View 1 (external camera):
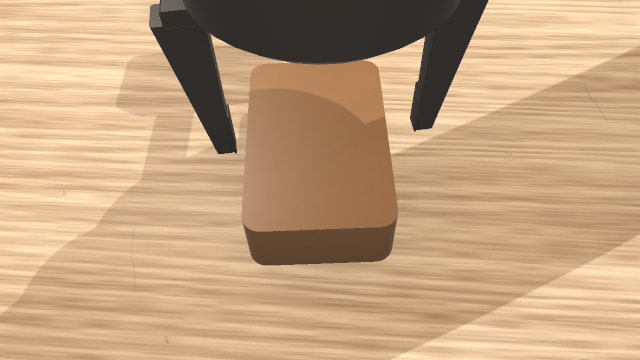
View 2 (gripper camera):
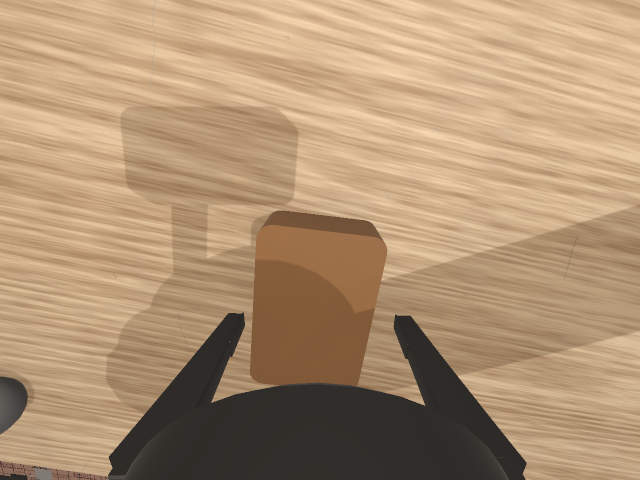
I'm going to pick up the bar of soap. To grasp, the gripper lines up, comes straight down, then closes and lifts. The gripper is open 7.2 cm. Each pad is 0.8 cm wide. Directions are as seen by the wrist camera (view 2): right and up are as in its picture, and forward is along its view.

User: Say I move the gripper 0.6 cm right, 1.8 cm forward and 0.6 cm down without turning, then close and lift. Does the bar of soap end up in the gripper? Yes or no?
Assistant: No

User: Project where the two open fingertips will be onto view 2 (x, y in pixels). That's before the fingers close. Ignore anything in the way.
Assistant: [264, 320] and [396, 322]

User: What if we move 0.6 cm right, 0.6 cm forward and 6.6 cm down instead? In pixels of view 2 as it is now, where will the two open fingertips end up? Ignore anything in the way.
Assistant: [259, 446] and [402, 448]
